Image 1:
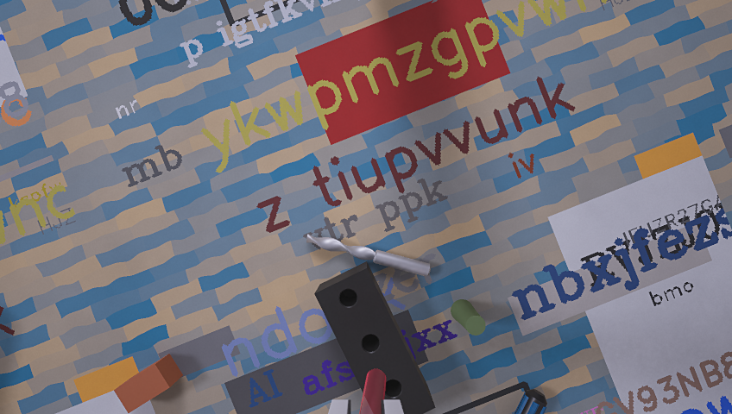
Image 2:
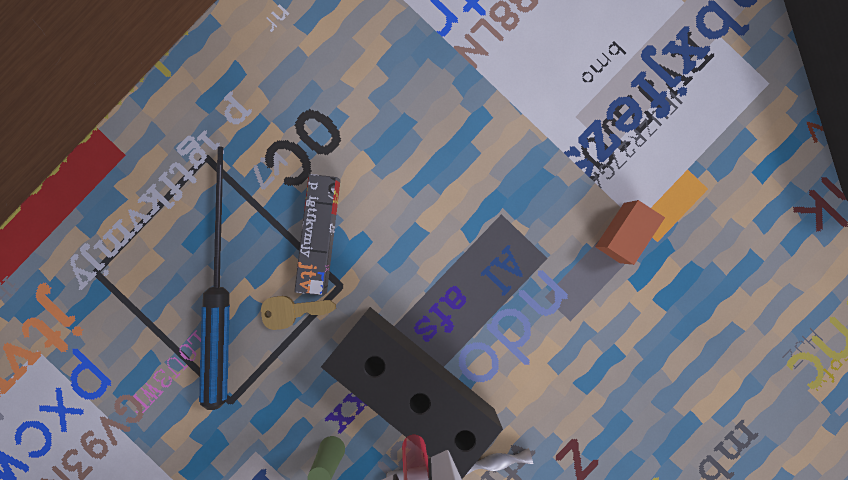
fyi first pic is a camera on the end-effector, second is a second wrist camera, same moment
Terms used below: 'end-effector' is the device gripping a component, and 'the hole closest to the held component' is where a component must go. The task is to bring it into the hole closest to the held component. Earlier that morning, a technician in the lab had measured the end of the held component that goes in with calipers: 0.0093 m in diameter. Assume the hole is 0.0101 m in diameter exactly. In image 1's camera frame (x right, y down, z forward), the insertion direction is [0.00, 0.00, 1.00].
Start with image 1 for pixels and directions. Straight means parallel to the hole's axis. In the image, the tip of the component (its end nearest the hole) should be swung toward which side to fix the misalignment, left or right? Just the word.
left
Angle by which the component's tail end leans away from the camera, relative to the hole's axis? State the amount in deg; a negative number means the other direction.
3
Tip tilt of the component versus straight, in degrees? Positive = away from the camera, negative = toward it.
-3°
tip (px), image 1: (376, 377)
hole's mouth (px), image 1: (370, 343)
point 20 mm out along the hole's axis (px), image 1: (371, 357)
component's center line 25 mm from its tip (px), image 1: (371, 409)
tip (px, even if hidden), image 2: (413, 445)
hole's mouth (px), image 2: (419, 403)
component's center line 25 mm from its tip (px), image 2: (416, 472)
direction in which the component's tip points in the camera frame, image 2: [-0.07, 0.10, 0.99]
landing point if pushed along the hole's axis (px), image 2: (415, 405)
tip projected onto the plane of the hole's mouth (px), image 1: (374, 343)
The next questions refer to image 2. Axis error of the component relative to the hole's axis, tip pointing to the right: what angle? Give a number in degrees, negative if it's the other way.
-4
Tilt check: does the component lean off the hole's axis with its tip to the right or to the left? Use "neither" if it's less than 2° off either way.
left
